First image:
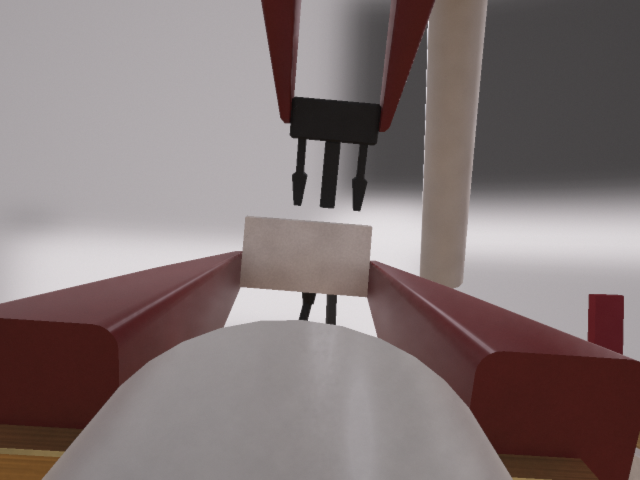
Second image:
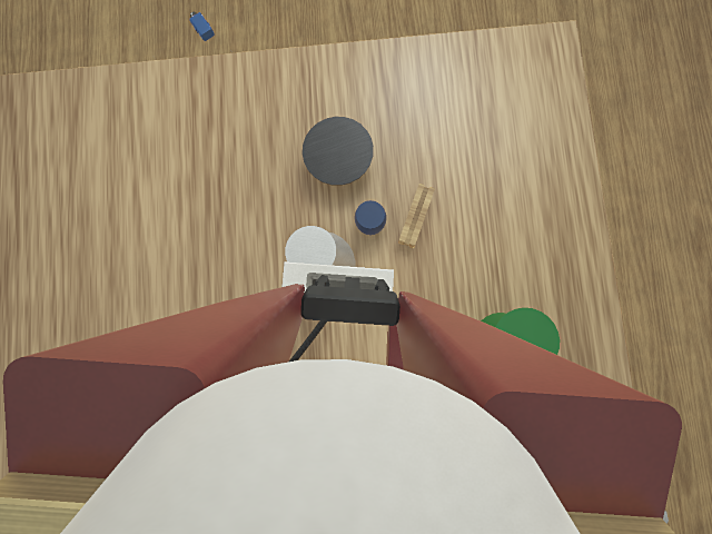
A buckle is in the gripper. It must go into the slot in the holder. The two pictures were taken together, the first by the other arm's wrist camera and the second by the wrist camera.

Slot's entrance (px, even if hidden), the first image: (314, 223)
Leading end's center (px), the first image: (327, 206)
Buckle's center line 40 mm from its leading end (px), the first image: (336, 110)
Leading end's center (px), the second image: (352, 284)
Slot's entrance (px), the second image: (342, 283)
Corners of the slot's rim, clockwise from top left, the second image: (307, 272), (378, 277), (377, 294), (305, 289)
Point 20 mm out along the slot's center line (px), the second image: (340, 278)
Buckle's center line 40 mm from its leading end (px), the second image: (350, 308)
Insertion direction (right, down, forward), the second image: [0.00, 0.13, 0.99]
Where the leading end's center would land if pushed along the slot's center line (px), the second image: (352, 286)
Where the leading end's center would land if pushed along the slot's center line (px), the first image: (325, 223)
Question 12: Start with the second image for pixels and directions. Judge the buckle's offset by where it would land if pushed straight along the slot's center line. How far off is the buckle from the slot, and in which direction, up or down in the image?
1.2 mm down
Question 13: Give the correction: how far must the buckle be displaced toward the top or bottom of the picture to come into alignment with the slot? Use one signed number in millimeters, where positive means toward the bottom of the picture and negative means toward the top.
-1.2 mm
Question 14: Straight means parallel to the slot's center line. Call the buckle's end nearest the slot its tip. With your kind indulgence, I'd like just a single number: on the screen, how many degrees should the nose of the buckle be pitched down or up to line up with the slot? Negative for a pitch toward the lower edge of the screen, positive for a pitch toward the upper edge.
-18°
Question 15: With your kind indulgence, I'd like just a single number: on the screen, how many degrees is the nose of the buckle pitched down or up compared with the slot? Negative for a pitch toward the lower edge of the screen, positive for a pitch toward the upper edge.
+18°
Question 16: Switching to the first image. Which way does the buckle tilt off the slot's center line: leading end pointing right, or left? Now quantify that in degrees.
0°
